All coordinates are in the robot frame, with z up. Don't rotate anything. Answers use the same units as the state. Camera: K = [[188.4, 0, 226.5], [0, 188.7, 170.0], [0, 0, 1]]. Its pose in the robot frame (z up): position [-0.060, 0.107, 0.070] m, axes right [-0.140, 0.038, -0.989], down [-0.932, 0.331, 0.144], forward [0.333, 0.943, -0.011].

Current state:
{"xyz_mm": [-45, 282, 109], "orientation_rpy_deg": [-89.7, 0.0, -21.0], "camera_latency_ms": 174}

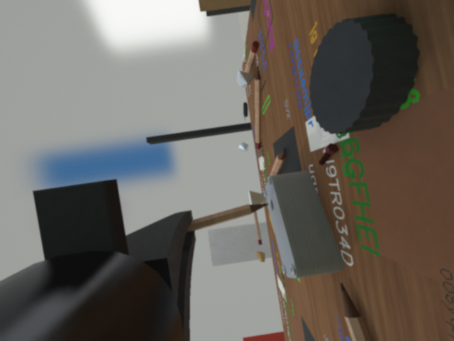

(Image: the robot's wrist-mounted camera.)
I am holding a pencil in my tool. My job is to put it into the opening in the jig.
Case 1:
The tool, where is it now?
[-45, 282, 109]
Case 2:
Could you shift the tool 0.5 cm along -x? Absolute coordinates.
[-50, 282, 109]
